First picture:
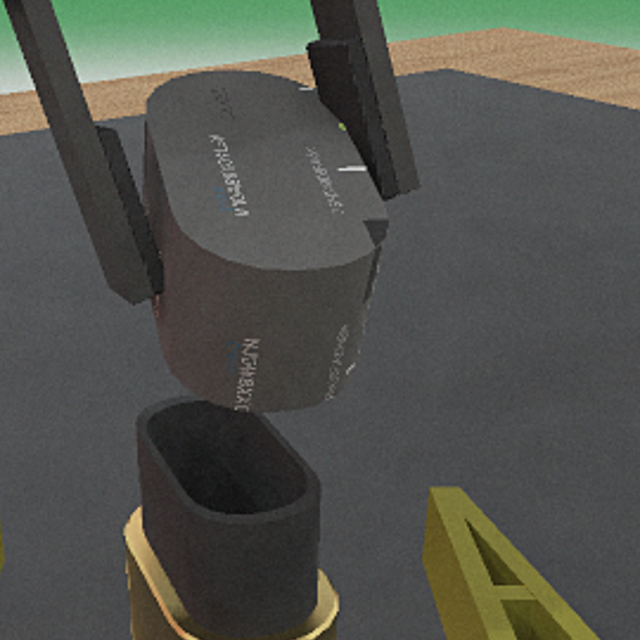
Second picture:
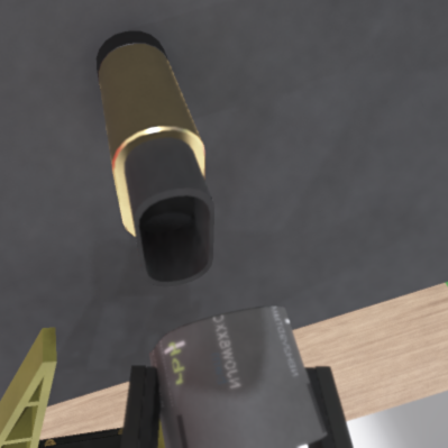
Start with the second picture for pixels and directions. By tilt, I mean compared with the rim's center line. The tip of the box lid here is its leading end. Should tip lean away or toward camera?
away
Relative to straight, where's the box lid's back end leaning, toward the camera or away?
It's leaning away from the camera.
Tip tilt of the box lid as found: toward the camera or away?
As found, the tip is tilted 17.3° toward the camera.
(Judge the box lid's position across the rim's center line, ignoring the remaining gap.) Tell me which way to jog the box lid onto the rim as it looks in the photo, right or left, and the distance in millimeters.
Left, 2.3 millimeters
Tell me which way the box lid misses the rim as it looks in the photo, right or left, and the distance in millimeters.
Right, 2.3 millimeters
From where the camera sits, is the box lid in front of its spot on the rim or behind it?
behind
